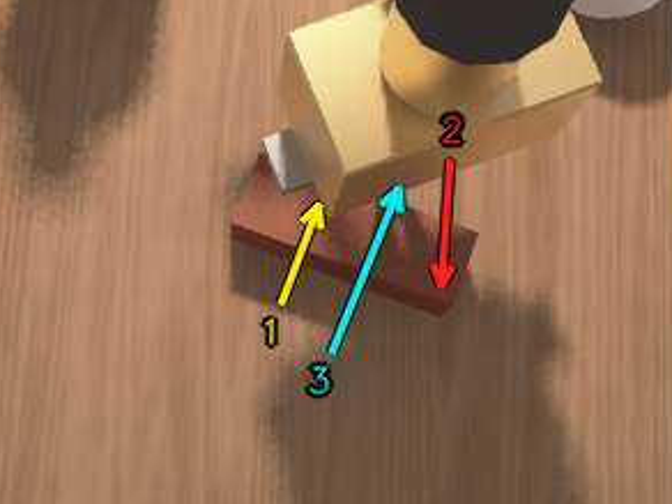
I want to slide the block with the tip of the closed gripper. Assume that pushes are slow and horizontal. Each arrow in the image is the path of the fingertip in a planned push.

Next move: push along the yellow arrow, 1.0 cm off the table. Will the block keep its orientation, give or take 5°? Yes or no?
No
